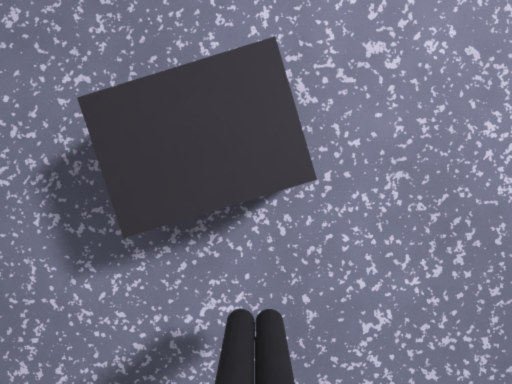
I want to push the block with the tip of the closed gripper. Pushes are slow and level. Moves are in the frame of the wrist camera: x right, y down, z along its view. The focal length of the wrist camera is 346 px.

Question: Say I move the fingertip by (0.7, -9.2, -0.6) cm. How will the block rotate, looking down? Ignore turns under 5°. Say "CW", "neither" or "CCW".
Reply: CCW

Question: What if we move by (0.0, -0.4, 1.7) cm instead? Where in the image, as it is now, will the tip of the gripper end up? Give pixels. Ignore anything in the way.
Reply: (255, 302)

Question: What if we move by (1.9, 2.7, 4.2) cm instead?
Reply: (289, 345)

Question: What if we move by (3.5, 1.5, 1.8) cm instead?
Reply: (328, 341)
